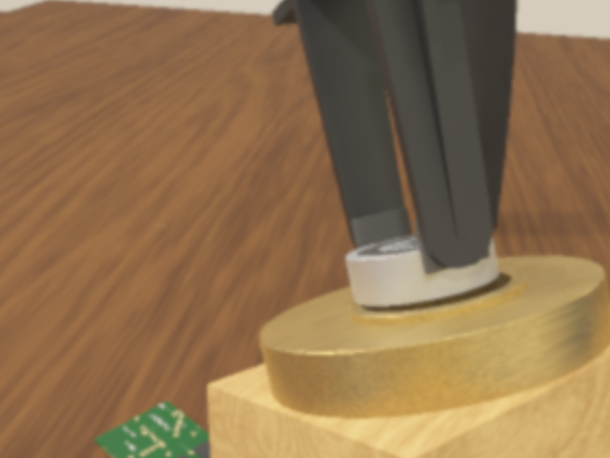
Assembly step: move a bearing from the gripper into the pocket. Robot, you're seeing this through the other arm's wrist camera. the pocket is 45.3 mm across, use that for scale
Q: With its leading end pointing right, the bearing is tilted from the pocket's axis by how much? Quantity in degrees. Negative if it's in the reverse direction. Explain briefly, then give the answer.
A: Leading end at [426, 285]
10 mm back along its center line: [419, 253]
If it were straight, that would be at [419, 253]
The difference has a component of 0.1 px right
At about 3.3 px/mm, that's 0.1 / 3.3 = 0.0 mm
Its back end leans asin(0.0 / 10) = 0° that way
Final answer: 0

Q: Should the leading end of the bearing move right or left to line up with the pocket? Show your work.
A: Leading end at [426, 285], pocket at [435, 290]
Gap along the axis ≈ 1.0 mm
Pushed straight in, it lands at [426, 289]
Its miss has a component of 8.6 px left
Scale that way ≈ 3.32 px/mm
Offset = 8.6 / 3.32 = 2.6 mm
Final answer: right
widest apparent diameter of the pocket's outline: 152 px
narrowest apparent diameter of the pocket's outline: 30 px
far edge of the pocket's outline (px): [432, 277]
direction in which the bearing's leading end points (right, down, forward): [0.20, 0.98, 0.08]
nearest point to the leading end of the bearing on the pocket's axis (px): [435, 287]
